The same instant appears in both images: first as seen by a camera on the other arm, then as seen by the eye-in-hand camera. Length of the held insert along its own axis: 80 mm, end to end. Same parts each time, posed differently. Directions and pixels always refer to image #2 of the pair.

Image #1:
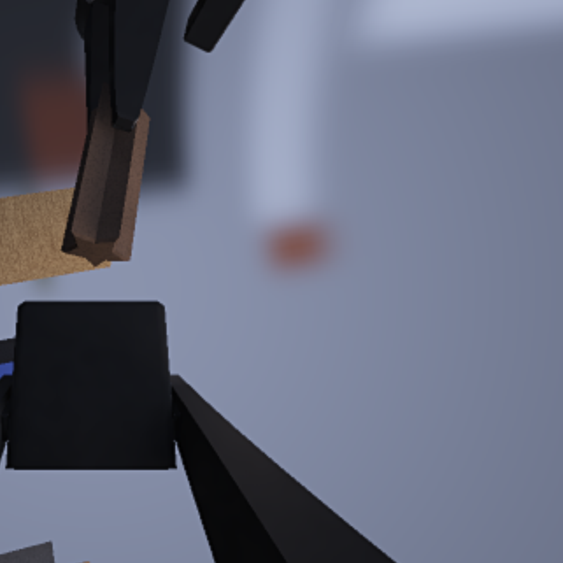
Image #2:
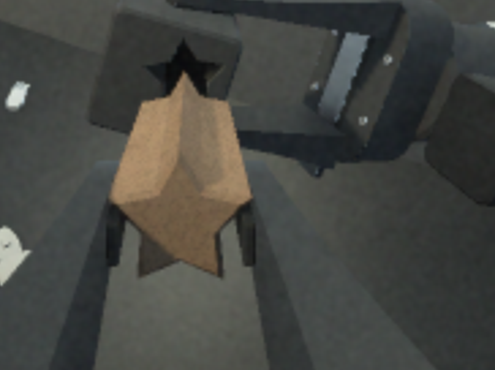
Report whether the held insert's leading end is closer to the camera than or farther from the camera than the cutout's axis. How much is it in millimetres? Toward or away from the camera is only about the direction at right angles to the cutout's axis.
3.2 mm farther
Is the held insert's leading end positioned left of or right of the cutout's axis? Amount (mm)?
1.0 mm right
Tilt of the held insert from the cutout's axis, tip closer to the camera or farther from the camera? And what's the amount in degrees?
10° farther
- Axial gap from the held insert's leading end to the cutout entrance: 24.5 mm

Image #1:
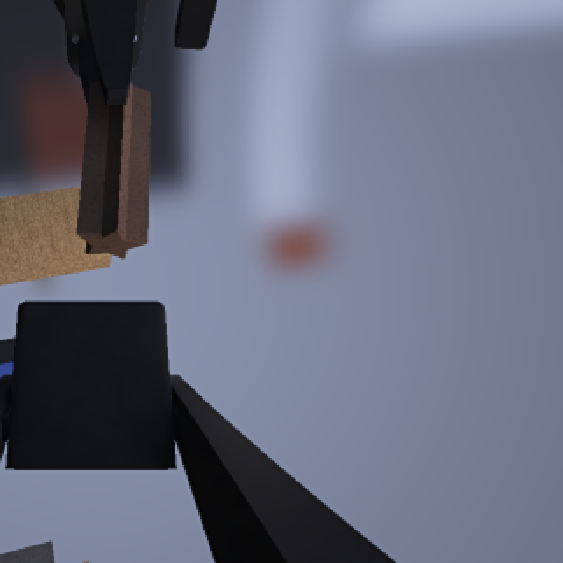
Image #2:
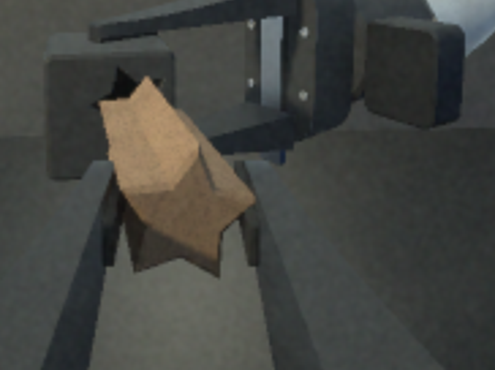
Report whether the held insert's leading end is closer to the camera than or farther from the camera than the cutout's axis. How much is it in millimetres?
3.1 mm closer
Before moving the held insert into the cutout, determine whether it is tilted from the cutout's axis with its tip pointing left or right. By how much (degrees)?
2° left
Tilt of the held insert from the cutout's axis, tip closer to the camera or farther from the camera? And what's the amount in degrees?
4° farther
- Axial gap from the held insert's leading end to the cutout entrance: 28.2 mm

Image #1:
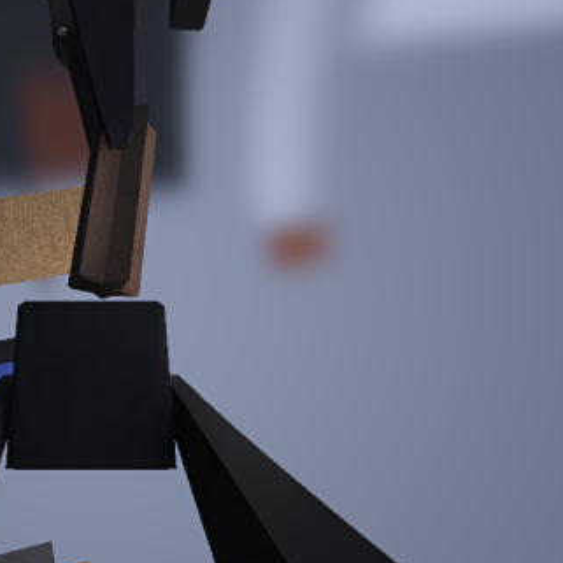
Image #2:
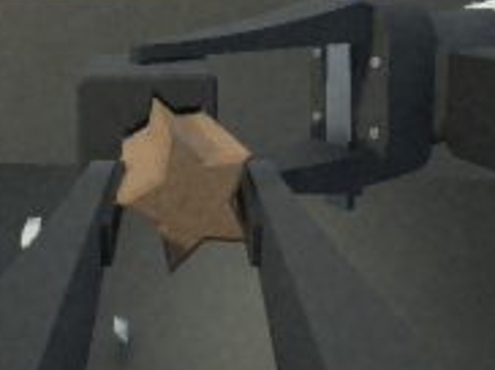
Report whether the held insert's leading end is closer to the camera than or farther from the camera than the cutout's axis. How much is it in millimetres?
0.2 mm closer
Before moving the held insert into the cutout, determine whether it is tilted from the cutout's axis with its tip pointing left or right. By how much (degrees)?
3° left
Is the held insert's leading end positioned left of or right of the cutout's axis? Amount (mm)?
0.0 mm
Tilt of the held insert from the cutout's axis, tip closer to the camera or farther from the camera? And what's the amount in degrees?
8° farther
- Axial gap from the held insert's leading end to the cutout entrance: 9.5 mm

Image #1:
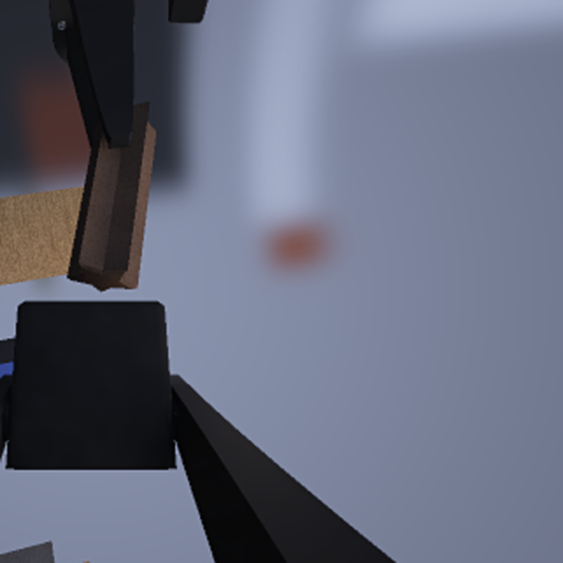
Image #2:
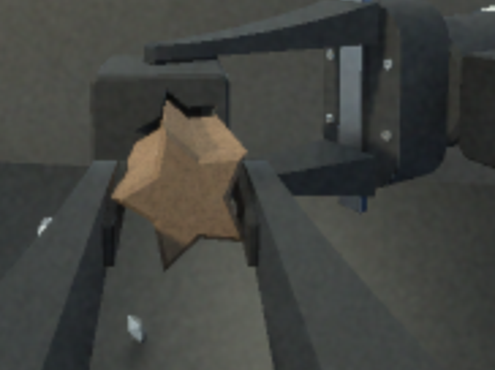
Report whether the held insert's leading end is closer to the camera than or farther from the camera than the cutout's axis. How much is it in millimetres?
0.2 mm farther
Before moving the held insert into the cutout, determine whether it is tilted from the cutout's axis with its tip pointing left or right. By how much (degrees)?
1° left
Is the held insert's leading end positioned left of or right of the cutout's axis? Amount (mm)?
0.0 mm
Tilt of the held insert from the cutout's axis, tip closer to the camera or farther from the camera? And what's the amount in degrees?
9° farther
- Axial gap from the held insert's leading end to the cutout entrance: 13.1 mm

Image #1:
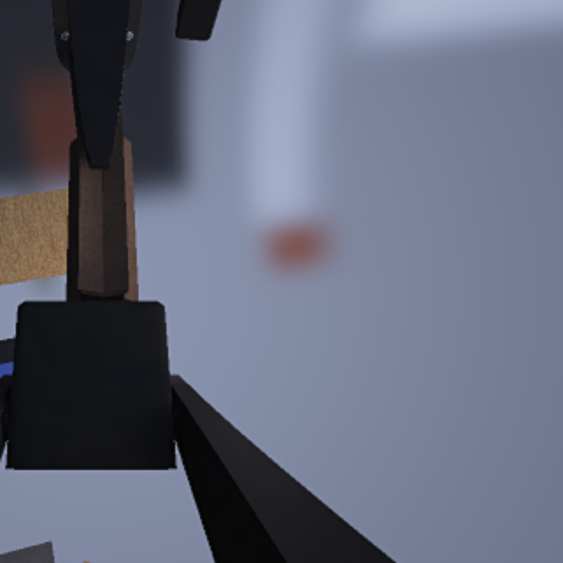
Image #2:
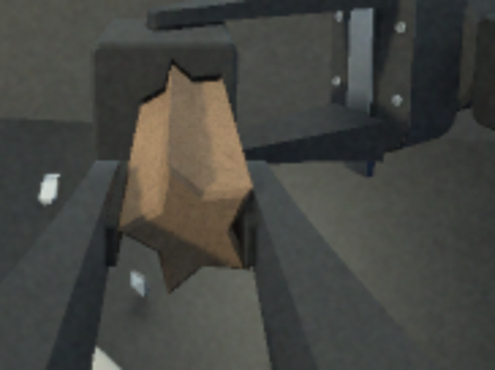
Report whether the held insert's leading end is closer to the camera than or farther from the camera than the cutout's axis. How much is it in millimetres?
0.0 mm
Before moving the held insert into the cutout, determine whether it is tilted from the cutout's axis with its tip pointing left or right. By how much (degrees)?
0°
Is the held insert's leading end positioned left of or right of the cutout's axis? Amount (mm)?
0.0 mm
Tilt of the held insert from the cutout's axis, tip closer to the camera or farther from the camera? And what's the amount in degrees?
0°
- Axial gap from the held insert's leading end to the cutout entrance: 4.4 mm
